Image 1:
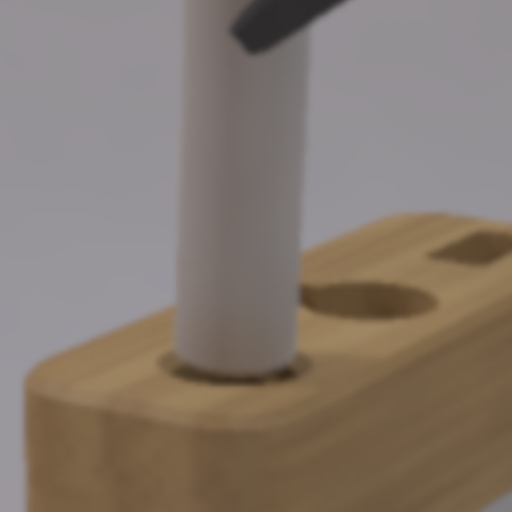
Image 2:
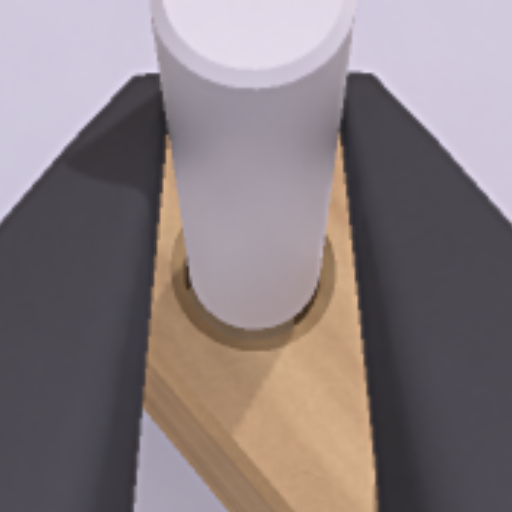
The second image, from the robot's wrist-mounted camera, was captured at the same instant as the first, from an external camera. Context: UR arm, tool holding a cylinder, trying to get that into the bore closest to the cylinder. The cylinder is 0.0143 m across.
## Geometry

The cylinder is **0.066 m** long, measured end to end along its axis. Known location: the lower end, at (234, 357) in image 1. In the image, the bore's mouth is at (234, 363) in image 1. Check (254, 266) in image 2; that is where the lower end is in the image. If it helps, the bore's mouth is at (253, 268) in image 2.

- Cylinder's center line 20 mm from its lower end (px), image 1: (241, 194)
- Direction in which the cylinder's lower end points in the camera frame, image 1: [-0.07, 0.92, 0.39]
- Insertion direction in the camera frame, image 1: [-0.04, 0.95, 0.31]
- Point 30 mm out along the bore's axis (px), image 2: (284, 174)
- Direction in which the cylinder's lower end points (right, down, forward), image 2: [-0.02, 0.43, 0.90]
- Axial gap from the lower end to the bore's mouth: 1 mm
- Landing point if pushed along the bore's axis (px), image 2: (254, 268)
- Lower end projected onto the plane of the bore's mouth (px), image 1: (234, 363)

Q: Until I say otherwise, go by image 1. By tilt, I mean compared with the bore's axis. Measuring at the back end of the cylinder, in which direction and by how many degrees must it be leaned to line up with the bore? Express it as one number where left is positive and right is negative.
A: +2°

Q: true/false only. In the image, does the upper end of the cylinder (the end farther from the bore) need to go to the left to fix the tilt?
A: true

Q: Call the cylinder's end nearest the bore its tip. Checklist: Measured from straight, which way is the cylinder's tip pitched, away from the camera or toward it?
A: The tip is pitched 5° away from the camera.

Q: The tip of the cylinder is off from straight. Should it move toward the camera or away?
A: toward

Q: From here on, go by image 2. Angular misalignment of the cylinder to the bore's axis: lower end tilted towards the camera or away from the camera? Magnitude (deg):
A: Away, 2°
